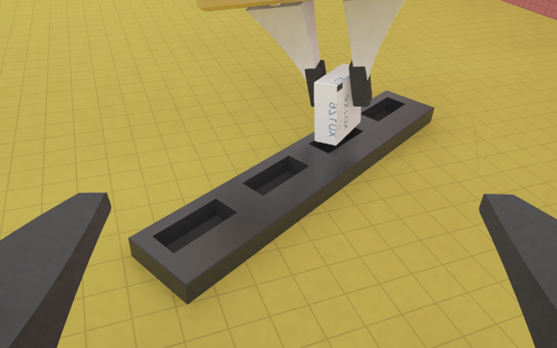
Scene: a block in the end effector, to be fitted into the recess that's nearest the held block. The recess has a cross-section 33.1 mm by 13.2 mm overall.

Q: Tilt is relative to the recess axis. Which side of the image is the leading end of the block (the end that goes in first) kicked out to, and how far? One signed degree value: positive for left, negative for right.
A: -6°
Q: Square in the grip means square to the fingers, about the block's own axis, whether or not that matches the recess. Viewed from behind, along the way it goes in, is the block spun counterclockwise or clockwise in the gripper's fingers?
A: clockwise
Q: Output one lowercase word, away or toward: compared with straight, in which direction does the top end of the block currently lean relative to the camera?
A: away
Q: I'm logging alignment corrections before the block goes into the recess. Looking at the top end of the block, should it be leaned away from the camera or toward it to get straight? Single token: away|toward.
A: toward
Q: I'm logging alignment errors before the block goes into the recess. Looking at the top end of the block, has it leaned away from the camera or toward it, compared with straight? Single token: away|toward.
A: away
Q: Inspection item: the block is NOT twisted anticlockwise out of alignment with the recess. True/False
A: False
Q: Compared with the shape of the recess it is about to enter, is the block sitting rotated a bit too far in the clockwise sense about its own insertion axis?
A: No
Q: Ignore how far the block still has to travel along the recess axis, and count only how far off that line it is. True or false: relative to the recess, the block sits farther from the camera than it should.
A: True
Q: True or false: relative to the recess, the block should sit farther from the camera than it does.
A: False
